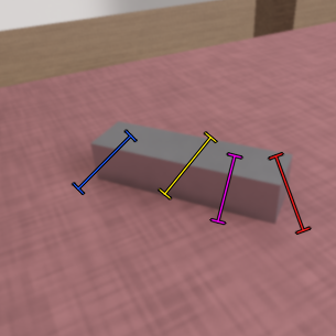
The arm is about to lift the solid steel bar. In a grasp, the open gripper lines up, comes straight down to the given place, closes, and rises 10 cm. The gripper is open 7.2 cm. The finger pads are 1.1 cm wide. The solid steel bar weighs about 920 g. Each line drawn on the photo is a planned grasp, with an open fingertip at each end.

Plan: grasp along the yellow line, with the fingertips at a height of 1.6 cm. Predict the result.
It's held firmly, and lifts cleanly.
